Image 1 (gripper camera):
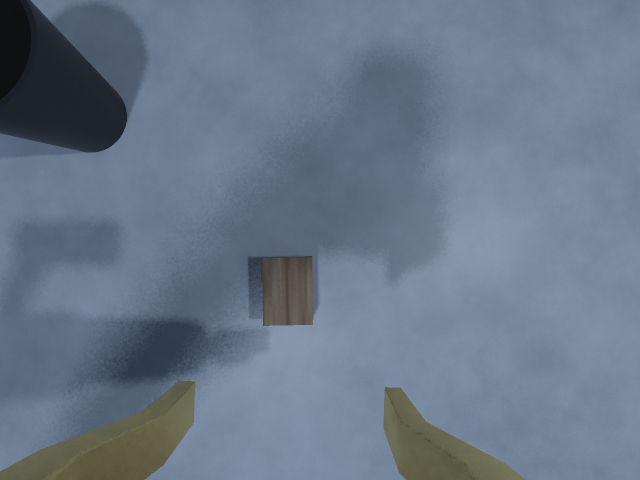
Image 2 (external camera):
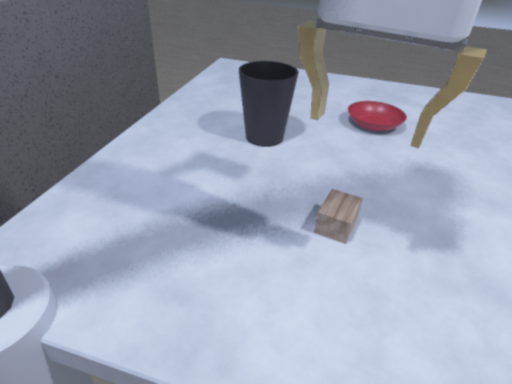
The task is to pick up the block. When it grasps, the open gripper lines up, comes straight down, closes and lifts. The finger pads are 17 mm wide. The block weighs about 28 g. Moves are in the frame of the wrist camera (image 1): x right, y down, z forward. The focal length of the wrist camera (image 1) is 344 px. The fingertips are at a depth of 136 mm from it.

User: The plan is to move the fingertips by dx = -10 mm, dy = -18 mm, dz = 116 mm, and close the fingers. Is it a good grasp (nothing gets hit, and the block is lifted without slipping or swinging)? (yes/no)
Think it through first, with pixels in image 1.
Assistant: Open fingertips: [237, 302] and [340, 305]
Their height above the table: 18 mm
Way in: clear.
The fingers overlap it by 10 mm from their tips.
Width at the pads: 35 mm
Once gripped, the pads press on it head-on.
Weight: about 28 g
Center of mass: [289, 288], 11 mm horizontally from the middle of where it's gripped
The pads can hold that.
Answer: yes
